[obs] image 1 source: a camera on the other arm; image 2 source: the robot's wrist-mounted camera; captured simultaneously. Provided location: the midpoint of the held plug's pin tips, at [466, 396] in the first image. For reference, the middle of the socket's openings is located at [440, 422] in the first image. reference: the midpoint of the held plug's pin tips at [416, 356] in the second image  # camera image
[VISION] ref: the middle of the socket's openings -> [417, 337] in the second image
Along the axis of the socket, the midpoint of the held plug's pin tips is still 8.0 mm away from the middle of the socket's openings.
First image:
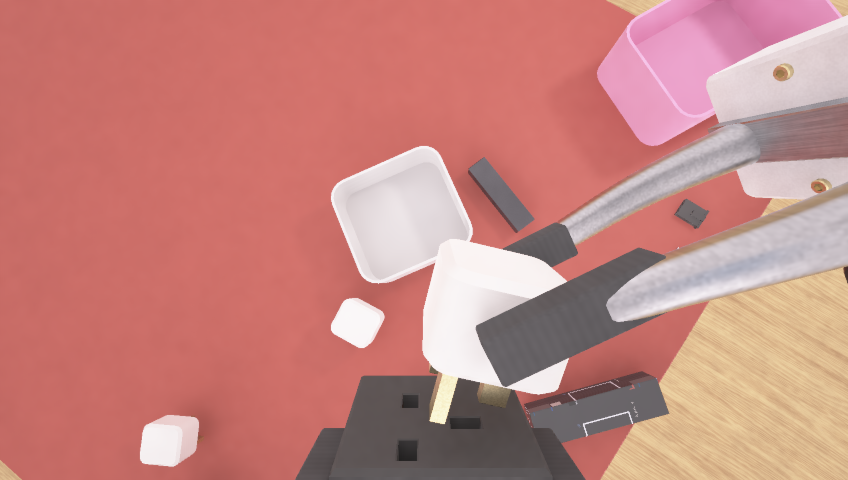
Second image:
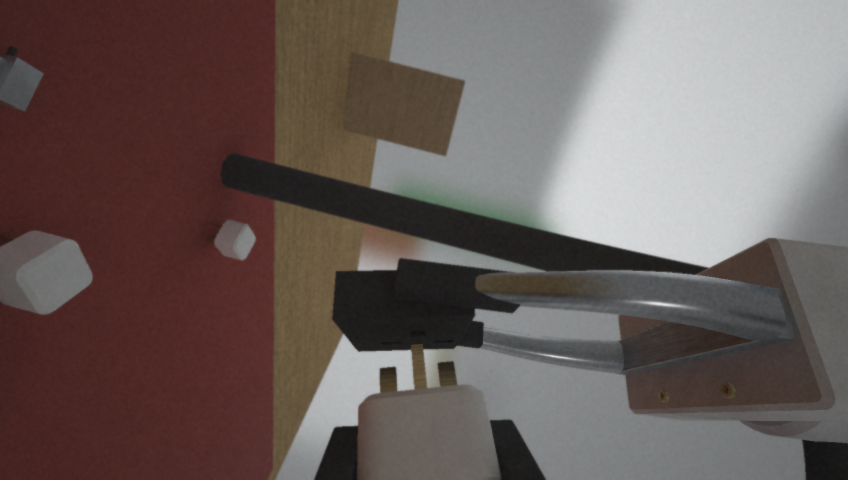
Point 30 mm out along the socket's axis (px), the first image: [441, 327]
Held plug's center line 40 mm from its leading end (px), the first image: [503, 272]
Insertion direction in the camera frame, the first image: [0.00, 0.99, 0.16]
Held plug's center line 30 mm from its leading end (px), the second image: [425, 450]
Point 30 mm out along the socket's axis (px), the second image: [419, 423]
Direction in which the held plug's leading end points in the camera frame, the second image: [-0.10, -0.76, 0.64]
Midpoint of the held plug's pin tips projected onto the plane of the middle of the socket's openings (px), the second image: [416, 333]
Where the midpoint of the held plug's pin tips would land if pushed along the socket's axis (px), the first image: [465, 421]
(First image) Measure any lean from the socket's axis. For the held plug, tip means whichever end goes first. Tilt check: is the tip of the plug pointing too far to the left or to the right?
left
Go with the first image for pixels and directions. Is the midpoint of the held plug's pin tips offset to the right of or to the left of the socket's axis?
Right
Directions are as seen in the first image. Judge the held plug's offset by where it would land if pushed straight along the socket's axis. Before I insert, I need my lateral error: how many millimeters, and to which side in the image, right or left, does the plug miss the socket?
8 mm, right
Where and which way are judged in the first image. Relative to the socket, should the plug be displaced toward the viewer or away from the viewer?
Toward the viewer
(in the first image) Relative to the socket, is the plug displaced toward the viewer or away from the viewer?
Away from the viewer
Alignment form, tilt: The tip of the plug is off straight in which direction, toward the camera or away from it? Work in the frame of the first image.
The tip is off straight by 2° away from the camera.
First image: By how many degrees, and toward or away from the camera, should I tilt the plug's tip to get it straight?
2 degrees, toward the camera.
